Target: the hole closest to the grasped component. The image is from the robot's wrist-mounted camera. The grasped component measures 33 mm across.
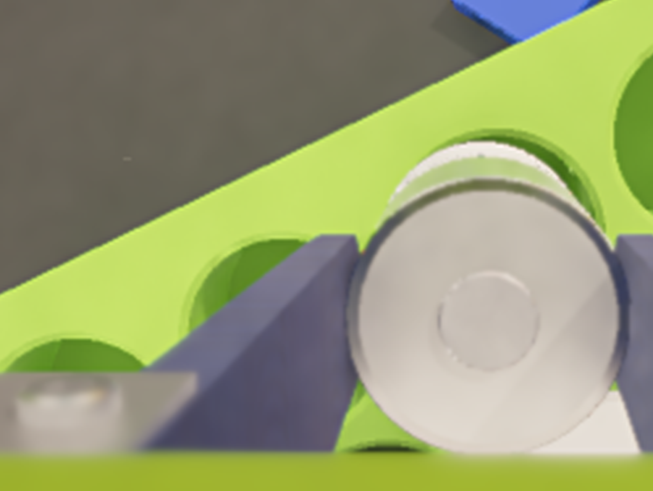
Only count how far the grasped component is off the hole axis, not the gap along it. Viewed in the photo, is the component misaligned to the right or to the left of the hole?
Left
